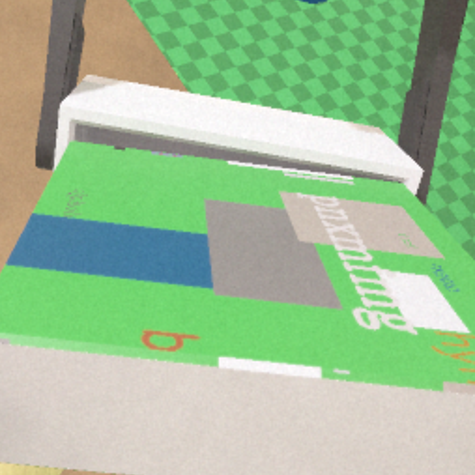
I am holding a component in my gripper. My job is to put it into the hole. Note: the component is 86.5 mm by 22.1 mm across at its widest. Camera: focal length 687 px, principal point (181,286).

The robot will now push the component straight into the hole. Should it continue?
Not yet. Roll the component 2 degrees clockwise, as seen from its rear end. Then slide it straight in.

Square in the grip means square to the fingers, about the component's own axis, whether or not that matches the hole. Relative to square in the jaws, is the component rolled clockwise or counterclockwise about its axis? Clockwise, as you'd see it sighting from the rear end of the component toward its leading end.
Clockwise
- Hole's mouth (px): (231,196)
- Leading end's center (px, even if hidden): (232,201)
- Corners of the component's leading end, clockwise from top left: (72,143), (399,185), (379,254), (67,217)
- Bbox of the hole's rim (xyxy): [65, 124, 402, 262]
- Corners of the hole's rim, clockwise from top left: (74,124), (402,183), (376,262), (65,209)
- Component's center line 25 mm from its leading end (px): (239,238)
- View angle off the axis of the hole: 19 degrees
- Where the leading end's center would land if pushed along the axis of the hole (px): (231,196)
